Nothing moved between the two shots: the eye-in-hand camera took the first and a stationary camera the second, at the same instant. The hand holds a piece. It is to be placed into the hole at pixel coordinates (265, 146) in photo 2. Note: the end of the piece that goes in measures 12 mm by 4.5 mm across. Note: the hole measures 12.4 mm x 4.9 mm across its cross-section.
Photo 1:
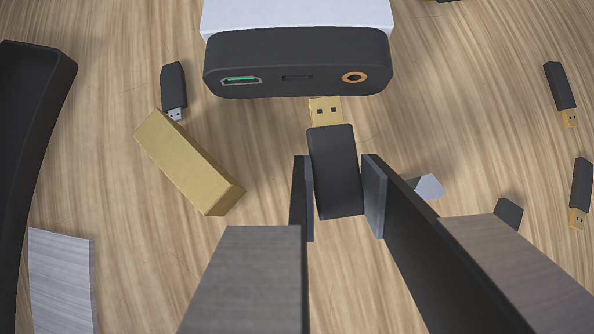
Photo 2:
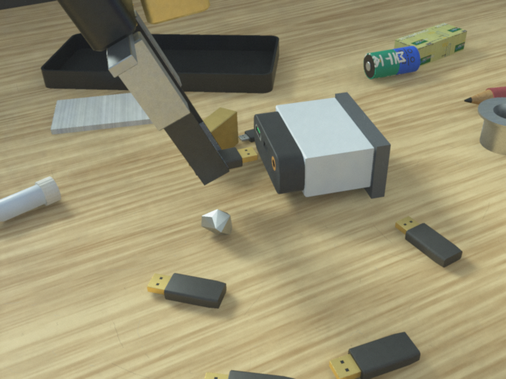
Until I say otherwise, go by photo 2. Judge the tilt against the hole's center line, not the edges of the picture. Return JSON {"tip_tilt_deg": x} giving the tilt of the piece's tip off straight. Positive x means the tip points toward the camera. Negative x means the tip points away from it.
{"tip_tilt_deg": -5}
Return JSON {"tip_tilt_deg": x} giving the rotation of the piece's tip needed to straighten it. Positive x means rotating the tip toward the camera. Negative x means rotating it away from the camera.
{"tip_tilt_deg": 5}
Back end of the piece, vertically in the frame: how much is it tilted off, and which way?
3°, down
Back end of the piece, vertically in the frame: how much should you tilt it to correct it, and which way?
3°, up
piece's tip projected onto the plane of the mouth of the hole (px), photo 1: [322, 75]
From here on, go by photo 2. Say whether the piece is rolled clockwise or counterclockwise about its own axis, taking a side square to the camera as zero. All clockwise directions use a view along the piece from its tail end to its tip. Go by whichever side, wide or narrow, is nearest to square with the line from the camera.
clockwise
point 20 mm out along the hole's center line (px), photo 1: [298, 124]
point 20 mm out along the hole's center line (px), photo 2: [238, 150]
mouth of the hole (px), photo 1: [297, 78]
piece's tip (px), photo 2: [254, 153]
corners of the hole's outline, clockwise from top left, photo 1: [281, 75], [312, 75], [312, 80], [282, 81]
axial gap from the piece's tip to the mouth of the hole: 10.3 mm
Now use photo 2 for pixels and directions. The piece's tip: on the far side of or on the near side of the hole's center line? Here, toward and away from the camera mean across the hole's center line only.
near side
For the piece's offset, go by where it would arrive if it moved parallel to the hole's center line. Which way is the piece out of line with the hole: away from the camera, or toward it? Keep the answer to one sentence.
It is out of line toward the camera.
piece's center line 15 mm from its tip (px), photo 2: [234, 157]
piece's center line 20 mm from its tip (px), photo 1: [332, 148]
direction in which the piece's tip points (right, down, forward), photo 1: [-0.13, -0.98, 0.17]
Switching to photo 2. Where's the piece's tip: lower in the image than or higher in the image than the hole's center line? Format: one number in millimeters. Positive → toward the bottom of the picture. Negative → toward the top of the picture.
3.4
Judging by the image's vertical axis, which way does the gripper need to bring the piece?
Up
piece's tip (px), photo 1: [323, 98]
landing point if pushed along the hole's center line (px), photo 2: [269, 151]
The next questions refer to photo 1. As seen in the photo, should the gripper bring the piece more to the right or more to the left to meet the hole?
It should bring it more to the left.
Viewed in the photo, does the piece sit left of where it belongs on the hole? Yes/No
No
